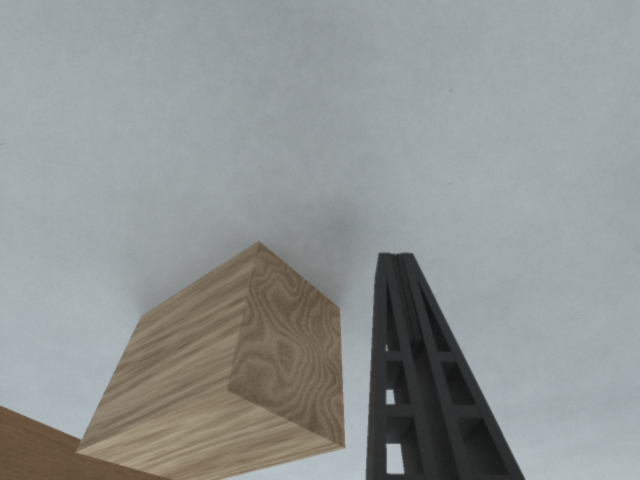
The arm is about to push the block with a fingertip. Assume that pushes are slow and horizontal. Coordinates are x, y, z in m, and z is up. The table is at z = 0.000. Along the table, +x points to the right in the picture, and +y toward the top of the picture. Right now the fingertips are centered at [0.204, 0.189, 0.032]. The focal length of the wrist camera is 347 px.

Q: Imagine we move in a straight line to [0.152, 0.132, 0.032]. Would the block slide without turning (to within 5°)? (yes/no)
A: yes

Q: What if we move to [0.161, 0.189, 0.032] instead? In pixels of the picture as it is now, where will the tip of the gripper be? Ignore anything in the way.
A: [228, 264]

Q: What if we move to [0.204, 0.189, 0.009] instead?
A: [382, 211]

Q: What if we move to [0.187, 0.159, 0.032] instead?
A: [327, 330]
